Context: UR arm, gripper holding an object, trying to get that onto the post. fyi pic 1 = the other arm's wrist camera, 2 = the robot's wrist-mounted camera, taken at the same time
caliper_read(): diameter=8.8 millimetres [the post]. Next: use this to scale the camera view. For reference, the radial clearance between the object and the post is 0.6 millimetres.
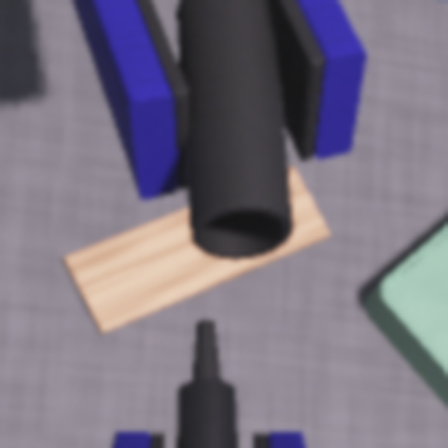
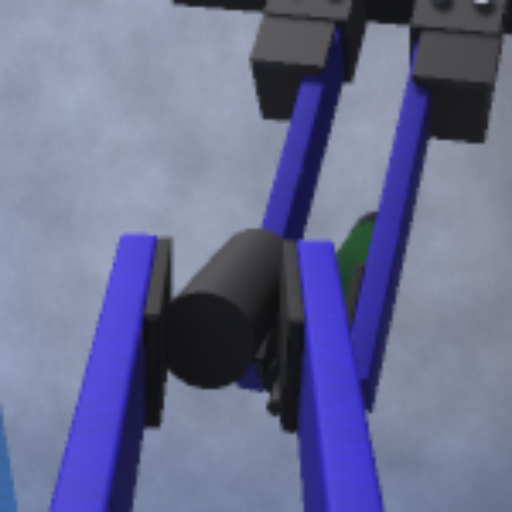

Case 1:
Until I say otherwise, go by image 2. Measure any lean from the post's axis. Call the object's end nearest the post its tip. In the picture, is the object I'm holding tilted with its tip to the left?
Yes
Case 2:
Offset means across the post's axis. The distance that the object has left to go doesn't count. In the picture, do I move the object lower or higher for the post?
Move it lower in the picture.
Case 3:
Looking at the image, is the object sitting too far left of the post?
Yes
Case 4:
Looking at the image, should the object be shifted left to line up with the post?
No
